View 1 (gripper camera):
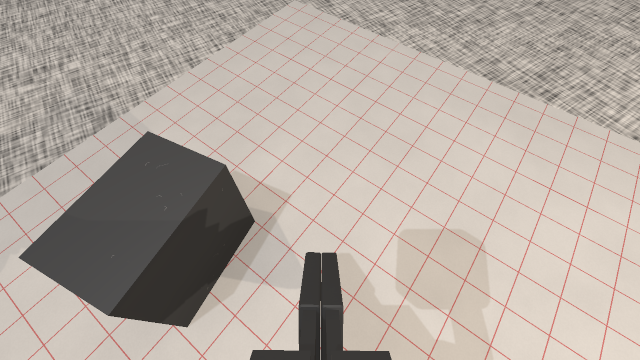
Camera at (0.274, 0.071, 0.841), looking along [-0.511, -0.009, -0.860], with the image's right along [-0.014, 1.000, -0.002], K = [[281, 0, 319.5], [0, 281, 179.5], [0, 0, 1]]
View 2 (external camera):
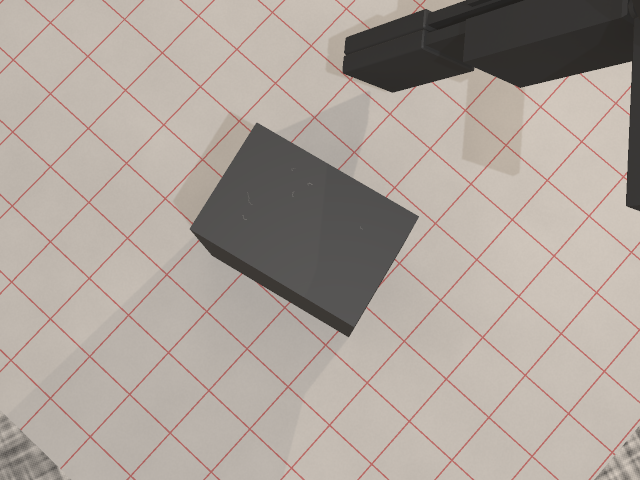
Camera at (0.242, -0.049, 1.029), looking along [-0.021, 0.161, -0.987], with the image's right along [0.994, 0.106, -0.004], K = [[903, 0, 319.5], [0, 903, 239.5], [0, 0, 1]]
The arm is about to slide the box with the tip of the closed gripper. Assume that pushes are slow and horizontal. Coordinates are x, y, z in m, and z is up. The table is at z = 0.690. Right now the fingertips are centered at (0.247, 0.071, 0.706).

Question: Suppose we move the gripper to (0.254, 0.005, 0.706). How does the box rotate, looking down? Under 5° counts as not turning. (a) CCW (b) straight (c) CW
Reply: c

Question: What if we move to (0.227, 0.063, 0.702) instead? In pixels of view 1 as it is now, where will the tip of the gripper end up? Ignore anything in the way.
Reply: (306, 240)

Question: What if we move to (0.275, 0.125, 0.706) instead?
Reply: (452, 352)

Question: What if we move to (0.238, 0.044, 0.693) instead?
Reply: (270, 264)

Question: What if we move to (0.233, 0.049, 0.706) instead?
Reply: (277, 248)
